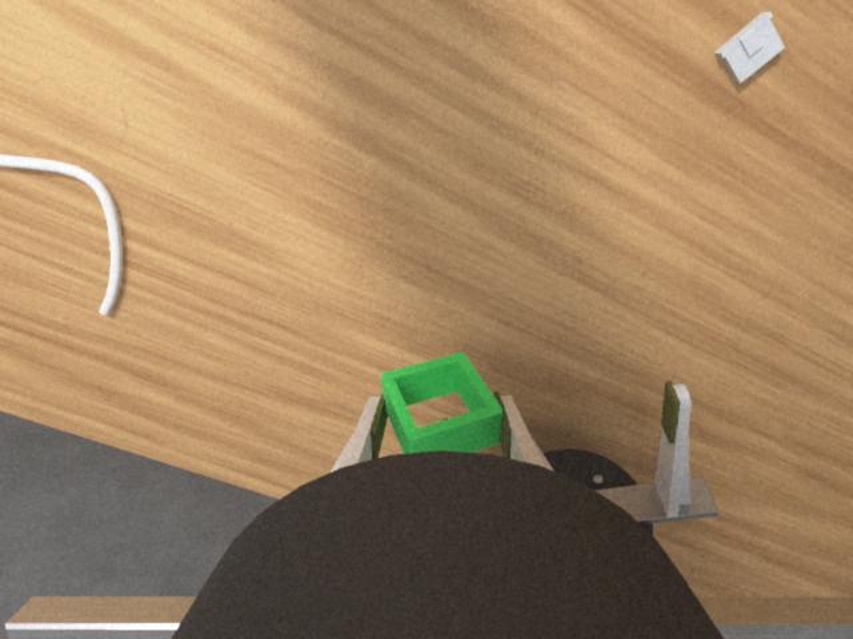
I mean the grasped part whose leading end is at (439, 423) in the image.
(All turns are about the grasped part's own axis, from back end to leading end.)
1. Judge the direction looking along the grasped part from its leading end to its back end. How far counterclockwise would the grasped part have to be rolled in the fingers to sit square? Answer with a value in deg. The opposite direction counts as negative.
21.1

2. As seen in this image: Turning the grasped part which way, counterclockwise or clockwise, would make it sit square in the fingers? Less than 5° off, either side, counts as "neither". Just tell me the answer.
Clockwise
